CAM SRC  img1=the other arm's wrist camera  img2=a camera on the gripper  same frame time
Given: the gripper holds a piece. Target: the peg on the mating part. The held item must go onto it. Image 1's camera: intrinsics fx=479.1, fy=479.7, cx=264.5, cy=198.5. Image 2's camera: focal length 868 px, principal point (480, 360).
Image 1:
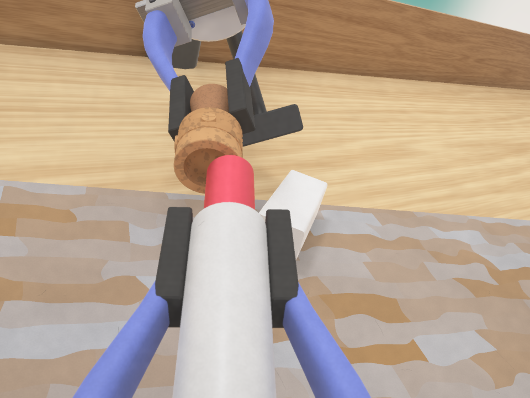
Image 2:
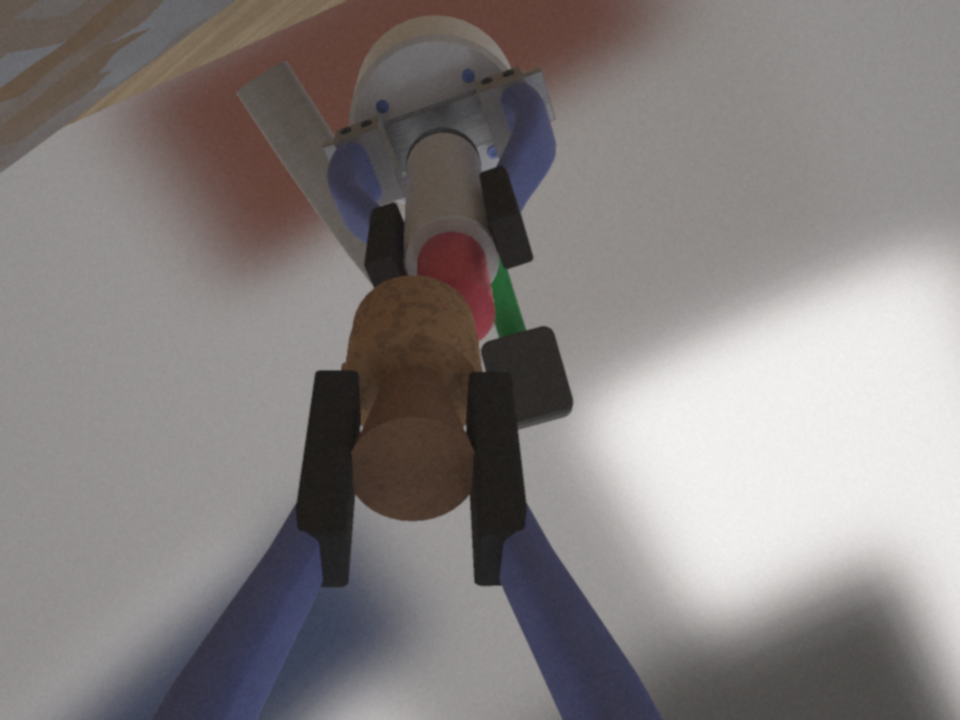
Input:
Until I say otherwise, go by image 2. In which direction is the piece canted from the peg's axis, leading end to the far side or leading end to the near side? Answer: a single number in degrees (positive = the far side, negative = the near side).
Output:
0

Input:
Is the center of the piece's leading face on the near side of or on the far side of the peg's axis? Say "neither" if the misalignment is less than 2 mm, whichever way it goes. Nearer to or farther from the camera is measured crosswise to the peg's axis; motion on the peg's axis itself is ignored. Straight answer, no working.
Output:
neither
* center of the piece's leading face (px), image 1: (207, 168)
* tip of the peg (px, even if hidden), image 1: (230, 171)
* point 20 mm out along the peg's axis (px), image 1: (231, 142)
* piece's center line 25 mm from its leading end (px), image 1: (210, 134)
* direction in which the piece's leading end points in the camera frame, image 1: [0.04, 0.65, -0.76]
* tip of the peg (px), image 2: (456, 318)
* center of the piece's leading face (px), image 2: (414, 330)
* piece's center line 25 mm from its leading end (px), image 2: (413, 389)
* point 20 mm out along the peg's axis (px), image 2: (460, 361)
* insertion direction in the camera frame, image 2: [-0.06, -0.50, 0.86]
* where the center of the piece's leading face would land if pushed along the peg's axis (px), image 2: (414, 318)
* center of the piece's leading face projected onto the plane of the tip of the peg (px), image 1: (207, 177)

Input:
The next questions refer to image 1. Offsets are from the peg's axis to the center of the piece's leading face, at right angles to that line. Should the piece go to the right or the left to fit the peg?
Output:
It should go to the right.
